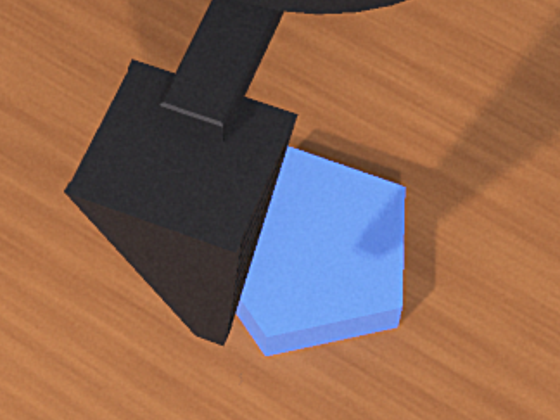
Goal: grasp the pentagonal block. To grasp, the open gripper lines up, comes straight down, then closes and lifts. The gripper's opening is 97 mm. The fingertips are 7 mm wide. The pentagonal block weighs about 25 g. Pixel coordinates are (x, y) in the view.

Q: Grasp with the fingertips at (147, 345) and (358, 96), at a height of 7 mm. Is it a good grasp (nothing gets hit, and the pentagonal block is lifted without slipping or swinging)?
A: Yes
